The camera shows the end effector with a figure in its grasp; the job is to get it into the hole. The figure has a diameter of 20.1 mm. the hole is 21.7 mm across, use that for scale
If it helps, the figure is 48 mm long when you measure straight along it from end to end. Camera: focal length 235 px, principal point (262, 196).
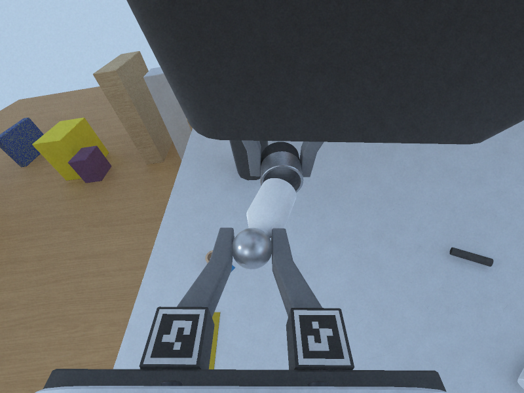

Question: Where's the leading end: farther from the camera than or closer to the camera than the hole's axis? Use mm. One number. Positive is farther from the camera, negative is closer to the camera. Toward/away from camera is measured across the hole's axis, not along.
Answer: 0

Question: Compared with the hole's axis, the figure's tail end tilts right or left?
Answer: Left

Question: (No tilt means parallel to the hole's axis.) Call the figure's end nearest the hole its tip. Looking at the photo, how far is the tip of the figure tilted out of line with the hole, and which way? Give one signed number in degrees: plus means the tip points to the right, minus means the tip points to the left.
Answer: 20°

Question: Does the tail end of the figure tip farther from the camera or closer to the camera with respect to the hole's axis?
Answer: Closer

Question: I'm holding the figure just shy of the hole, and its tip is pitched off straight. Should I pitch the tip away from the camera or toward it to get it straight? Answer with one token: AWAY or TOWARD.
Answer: TOWARD

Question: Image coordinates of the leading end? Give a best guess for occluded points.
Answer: (278, 192)

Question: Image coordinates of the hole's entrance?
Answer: (281, 182)

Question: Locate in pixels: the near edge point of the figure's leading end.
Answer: (277, 178)

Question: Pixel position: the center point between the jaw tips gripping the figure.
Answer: (252, 234)

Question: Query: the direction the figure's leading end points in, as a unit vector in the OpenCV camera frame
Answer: [0.35, -0.65, 0.67]

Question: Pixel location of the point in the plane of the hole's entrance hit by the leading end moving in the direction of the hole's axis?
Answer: (278, 183)
